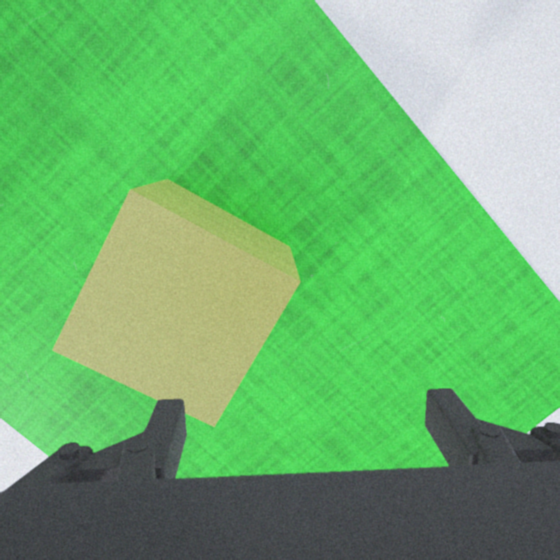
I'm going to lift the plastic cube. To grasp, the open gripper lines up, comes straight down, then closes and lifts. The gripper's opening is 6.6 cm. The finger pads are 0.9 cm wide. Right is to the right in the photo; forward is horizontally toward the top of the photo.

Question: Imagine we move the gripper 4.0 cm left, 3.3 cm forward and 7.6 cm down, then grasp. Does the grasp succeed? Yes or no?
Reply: No

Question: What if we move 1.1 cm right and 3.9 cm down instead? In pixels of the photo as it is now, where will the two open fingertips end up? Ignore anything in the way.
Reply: (234, 358) and (420, 351)

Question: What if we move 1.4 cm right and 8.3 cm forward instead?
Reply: (229, 96) and (510, 90)

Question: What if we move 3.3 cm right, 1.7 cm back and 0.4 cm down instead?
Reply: (304, 460) and (525, 450)

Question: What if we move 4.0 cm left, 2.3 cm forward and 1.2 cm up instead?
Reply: (0, 360) and (280, 349)

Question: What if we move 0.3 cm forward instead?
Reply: (185, 407) and (425, 397)

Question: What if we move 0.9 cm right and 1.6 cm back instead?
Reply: (222, 468) and (452, 457)

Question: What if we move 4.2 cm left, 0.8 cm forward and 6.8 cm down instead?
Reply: (105, 311) and (269, 306)
